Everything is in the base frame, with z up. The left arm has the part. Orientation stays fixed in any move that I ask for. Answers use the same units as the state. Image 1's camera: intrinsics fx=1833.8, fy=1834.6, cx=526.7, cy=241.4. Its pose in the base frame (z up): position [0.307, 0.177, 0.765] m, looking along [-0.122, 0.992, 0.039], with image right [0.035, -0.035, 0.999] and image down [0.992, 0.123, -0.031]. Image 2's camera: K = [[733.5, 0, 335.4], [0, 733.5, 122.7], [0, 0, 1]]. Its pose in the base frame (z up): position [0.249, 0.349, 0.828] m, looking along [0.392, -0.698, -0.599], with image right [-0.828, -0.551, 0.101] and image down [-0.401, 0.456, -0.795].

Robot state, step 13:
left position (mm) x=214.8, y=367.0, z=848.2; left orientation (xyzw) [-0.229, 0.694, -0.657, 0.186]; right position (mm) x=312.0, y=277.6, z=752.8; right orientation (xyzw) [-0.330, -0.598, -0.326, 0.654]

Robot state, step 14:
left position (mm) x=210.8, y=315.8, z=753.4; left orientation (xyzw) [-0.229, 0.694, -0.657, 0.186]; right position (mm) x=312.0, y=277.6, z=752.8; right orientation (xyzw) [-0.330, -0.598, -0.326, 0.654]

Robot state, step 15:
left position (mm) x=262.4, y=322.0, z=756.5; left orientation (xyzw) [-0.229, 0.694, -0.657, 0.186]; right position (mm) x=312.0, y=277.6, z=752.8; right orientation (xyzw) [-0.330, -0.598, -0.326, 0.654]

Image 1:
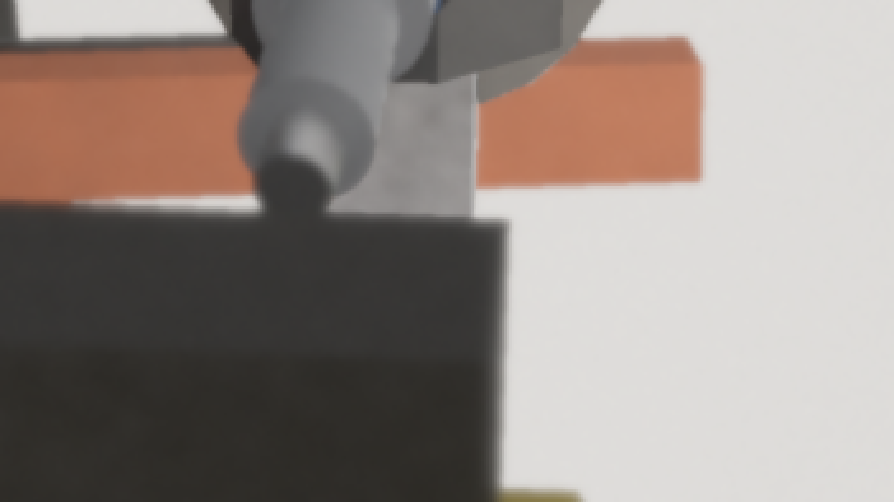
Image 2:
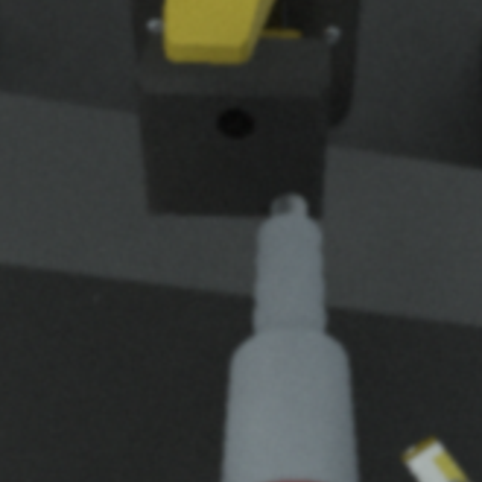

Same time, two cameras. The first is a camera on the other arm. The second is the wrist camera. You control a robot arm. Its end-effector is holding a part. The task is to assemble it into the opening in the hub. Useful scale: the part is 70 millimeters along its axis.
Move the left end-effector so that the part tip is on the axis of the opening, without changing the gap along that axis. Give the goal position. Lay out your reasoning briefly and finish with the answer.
Now at x=262.4, y=322.0, z=756.5
Move by x=7.5, y=4.7, z=5.7
x: 262.4 + 7.5 = 269.9
y: 322.0 + 4.7 = 326.7
z: 756.5 + 5.7 = 762.2
Answer: x=269.9, y=326.7, z=762.2
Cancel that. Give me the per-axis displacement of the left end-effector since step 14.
x=51.6, y=6.2, z=3.1
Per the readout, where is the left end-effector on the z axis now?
756.5
